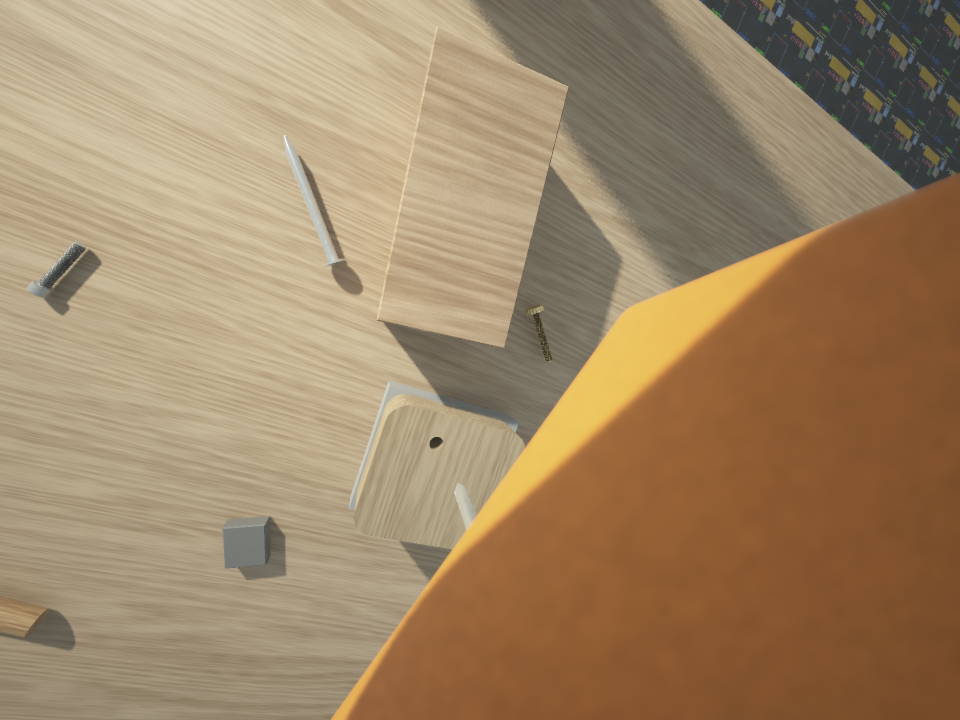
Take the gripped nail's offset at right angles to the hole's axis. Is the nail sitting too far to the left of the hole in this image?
No
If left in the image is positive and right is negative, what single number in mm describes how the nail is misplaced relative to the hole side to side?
-2.1 mm
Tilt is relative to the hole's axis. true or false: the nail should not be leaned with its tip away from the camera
true
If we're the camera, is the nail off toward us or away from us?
away from us
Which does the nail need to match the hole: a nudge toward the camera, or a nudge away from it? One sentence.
It needs a nudge toward the camera.
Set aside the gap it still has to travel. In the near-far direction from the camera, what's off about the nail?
It's too far from the camera.
